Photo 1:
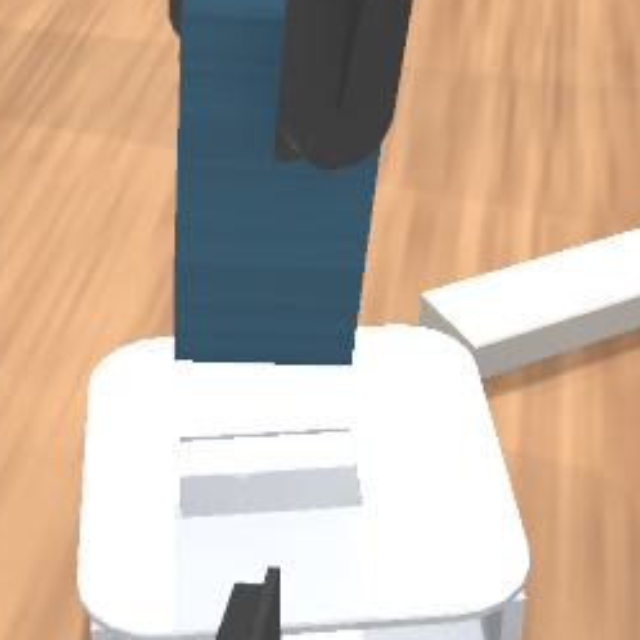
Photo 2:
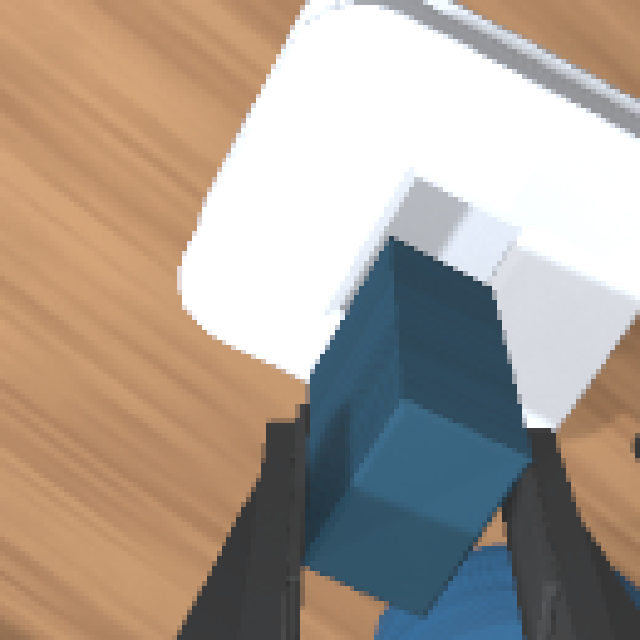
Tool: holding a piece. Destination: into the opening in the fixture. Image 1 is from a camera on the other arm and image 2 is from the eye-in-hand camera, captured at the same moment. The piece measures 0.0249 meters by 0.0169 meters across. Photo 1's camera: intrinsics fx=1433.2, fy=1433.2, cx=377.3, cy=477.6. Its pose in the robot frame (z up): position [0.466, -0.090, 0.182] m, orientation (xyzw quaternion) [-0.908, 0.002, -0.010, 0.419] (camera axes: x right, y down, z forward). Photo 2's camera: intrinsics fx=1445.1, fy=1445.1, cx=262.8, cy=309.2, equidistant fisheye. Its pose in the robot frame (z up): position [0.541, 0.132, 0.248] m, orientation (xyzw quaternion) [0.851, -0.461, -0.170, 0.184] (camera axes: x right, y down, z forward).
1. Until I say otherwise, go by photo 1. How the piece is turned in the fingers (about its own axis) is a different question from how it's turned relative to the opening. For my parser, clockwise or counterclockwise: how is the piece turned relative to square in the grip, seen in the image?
clockwise
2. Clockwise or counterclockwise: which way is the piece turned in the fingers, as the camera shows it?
clockwise
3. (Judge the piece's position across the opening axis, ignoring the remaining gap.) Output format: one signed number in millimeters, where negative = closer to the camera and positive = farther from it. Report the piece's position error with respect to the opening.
4.1
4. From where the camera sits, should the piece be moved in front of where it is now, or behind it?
in front
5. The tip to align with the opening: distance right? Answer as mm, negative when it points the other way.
0.4
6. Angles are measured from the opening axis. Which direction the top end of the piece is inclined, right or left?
It is inclined to the right.
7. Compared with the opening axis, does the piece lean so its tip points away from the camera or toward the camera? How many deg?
Away, 1°
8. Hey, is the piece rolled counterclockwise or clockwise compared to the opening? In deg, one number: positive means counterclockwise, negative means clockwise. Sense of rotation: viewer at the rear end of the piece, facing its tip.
-1
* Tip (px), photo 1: (260, 332)
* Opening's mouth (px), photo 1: (268, 466)
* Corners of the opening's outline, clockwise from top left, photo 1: (178, 432), (350, 422), (363, 501), (180, 513)
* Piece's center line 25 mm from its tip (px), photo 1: (272, 178)
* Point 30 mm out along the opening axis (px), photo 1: (261, 299)
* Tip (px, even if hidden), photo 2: (399, 329)
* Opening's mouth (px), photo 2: (428, 273)
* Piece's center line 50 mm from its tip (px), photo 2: (413, 510)
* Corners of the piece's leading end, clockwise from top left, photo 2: (392, 240), (484, 286), (407, 413), (317, 371)
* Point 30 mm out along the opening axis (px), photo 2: (424, 368)
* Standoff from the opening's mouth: 21.8 mm
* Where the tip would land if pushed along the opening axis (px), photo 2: (404, 263)
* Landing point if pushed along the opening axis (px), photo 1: (265, 449)
